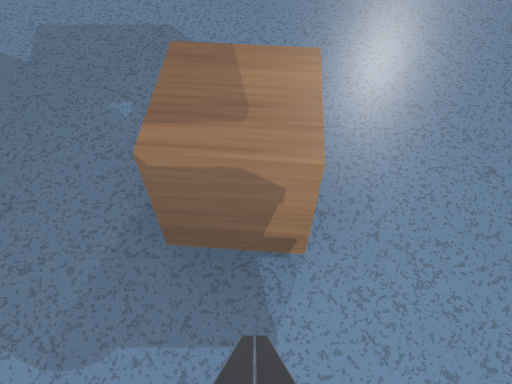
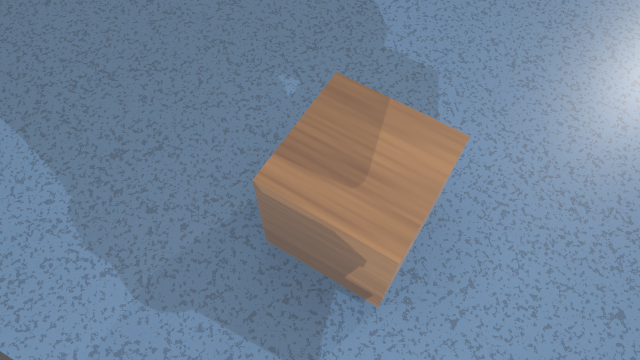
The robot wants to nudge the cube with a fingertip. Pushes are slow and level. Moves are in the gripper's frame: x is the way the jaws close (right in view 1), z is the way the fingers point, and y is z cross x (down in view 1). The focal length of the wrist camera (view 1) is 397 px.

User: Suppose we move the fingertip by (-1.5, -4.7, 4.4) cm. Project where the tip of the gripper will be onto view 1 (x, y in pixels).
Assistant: (210, 163)

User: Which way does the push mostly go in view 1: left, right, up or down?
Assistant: up

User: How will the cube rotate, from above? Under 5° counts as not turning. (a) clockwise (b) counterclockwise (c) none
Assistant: a
